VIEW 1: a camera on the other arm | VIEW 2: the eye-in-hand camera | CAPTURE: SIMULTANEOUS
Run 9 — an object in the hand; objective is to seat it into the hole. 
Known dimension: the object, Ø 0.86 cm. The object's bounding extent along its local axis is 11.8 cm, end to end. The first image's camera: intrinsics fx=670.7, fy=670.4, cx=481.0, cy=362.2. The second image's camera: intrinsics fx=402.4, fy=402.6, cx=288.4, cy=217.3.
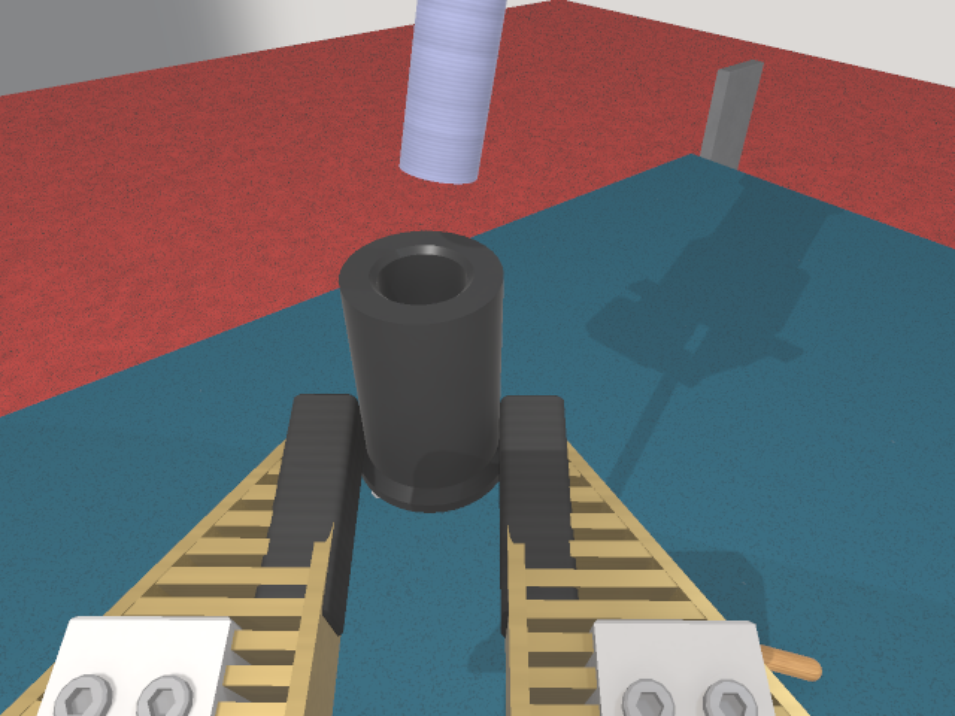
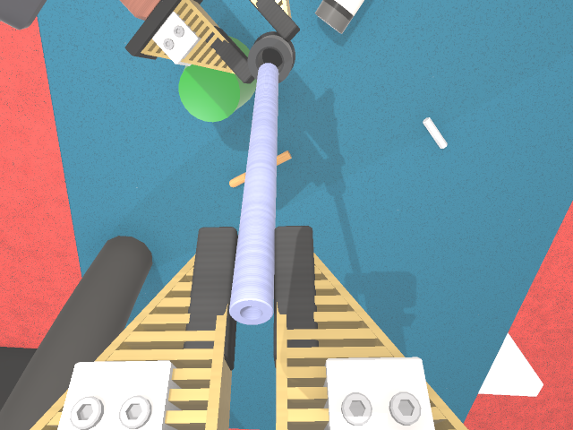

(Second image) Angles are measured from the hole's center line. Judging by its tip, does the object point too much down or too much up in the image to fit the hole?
up
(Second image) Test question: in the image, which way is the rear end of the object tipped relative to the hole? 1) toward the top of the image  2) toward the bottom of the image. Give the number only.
2
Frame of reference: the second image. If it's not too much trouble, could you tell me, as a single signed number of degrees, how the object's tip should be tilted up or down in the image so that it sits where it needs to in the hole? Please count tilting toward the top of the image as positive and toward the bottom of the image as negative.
-15°
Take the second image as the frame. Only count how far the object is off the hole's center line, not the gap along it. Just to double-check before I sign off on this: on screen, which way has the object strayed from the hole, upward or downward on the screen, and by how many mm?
Downward, 3.3 mm
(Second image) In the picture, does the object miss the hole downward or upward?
It misses downward in the picture.
